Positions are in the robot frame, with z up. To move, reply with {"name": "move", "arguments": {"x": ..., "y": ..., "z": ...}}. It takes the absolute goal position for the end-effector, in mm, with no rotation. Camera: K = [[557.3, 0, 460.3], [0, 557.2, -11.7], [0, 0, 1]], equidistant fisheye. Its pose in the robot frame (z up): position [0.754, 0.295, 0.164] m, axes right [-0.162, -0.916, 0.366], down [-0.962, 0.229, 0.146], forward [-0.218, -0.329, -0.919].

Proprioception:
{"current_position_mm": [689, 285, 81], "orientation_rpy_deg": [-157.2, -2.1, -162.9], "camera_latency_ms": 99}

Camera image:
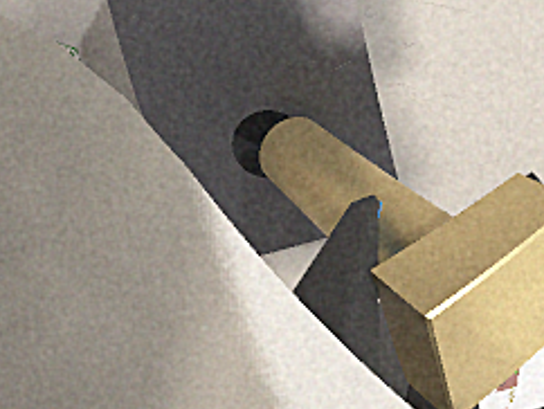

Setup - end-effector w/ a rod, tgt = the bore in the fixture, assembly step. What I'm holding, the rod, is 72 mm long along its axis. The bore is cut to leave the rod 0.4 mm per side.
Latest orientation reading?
[-157.2, -2.1, -162.9]
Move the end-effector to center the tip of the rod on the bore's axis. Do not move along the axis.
{"name": "move", "arguments": {"x": 689, "y": 290, "z": 81}}
